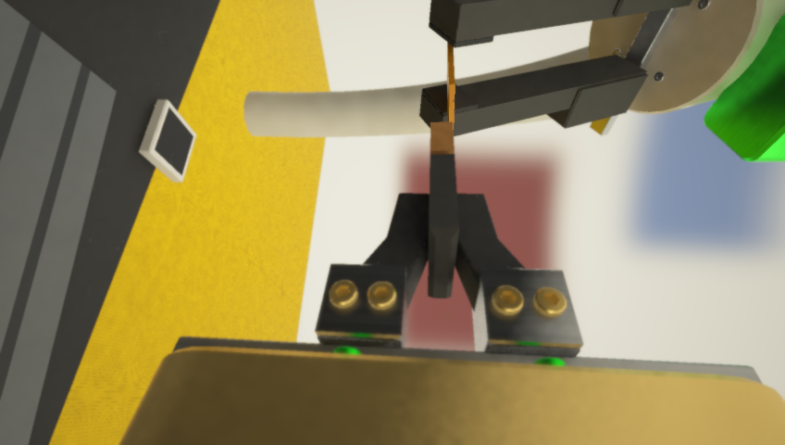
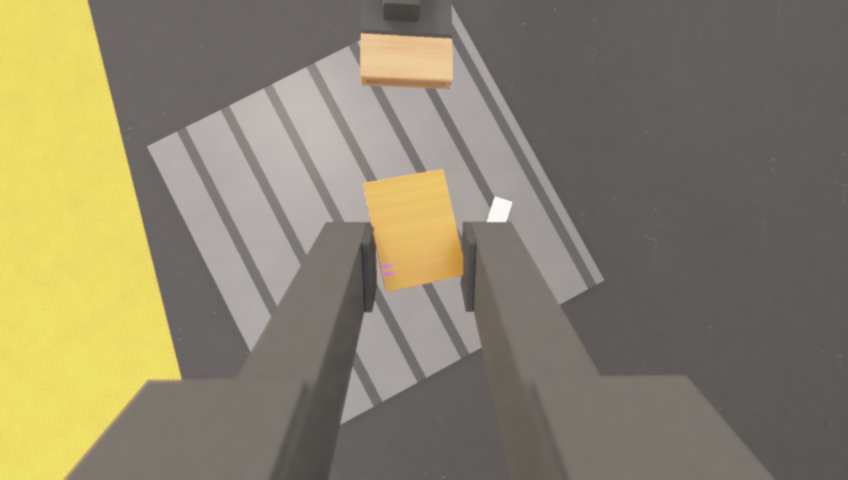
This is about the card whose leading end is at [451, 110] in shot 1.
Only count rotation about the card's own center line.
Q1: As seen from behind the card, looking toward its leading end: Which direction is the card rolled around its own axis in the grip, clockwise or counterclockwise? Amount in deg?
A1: 8° clockwise
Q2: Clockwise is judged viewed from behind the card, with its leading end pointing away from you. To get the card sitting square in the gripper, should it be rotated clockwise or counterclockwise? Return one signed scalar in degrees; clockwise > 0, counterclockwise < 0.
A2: -8
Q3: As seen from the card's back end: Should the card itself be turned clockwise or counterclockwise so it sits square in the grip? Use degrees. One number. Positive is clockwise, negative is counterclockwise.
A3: -8
